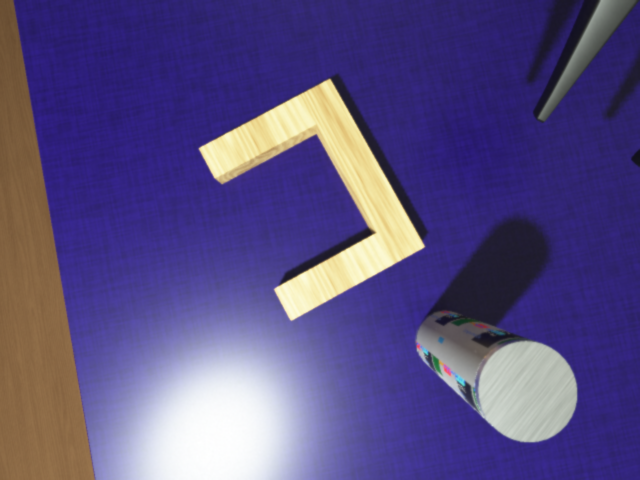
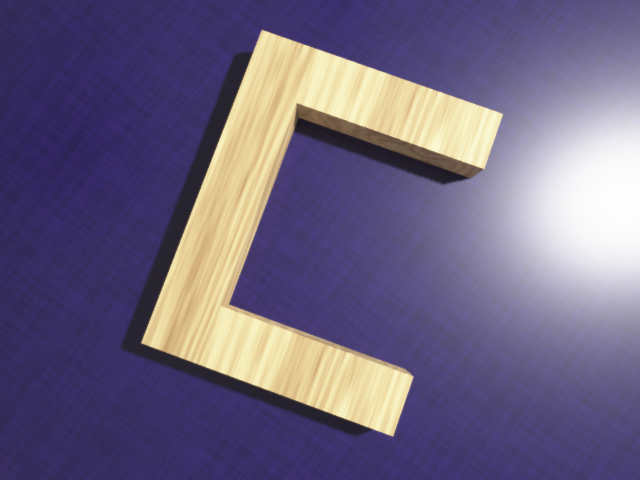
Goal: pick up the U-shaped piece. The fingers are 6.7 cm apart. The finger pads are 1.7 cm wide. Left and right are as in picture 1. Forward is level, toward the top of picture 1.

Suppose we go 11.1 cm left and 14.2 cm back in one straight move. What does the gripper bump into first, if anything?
The can
